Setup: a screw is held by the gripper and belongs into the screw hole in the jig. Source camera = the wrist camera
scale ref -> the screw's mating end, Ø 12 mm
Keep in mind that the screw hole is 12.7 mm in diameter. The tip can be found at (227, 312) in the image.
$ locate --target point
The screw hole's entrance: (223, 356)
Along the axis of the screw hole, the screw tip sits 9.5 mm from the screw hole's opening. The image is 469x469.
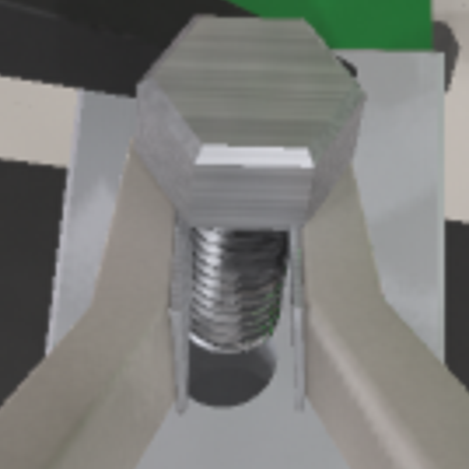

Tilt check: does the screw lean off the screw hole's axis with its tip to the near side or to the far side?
near side

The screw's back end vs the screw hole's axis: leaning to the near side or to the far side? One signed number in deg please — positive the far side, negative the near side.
10

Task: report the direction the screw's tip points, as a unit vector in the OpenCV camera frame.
[-0.08, 0.62, 0.78]

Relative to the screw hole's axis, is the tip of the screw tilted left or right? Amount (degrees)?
7 deg left

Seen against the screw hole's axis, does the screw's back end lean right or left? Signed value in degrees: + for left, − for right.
-7

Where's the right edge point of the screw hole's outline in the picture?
(277, 351)

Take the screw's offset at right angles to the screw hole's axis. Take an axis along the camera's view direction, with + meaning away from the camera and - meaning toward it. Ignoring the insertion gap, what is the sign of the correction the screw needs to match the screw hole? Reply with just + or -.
-

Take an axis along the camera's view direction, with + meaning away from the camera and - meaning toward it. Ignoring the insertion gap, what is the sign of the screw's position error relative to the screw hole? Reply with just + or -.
+

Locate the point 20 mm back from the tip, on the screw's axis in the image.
(240, 201)

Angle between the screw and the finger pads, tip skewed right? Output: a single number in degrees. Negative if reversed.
-6

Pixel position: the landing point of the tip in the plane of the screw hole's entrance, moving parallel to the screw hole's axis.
(230, 344)

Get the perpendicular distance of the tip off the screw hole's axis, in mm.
1.7
